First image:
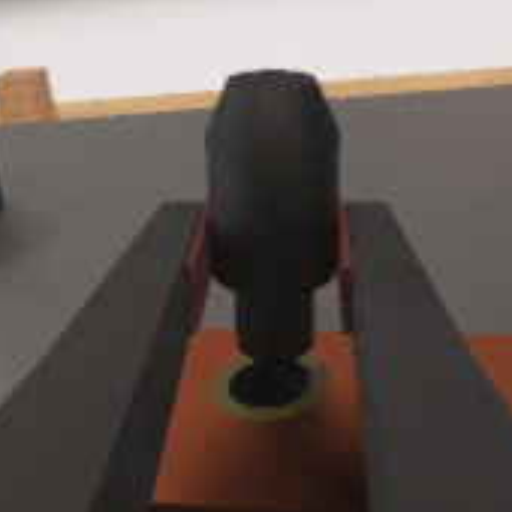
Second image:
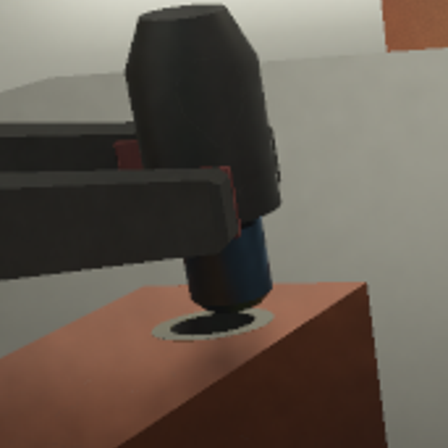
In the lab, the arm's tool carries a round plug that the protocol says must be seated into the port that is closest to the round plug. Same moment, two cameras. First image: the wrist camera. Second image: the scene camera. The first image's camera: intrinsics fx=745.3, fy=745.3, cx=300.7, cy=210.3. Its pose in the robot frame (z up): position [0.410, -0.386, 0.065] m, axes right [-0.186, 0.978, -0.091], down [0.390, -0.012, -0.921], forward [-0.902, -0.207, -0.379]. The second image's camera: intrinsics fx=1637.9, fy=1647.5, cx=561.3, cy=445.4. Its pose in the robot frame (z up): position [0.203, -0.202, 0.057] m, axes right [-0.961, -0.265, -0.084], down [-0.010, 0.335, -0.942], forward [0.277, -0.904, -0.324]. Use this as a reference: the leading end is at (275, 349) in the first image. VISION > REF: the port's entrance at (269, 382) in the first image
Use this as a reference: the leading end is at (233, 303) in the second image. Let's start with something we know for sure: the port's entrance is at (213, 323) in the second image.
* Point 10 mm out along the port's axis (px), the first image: (262, 324)
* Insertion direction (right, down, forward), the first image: [0.09, 0.92, 0.38]
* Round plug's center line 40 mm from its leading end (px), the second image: (184, 25)
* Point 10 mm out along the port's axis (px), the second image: (202, 257)
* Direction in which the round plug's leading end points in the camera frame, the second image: [0.09, 0.91, 0.41]
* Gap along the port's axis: 3.1 mm
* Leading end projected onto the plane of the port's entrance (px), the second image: (237, 324)
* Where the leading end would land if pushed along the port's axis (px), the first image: (277, 366)
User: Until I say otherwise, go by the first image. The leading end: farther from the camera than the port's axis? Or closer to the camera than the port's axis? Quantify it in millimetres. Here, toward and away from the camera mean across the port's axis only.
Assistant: Farther, 3.8 mm
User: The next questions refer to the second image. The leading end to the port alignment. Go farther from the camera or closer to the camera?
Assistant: Farther
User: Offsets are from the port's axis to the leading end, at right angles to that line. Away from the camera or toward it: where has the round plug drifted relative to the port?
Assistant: Toward it
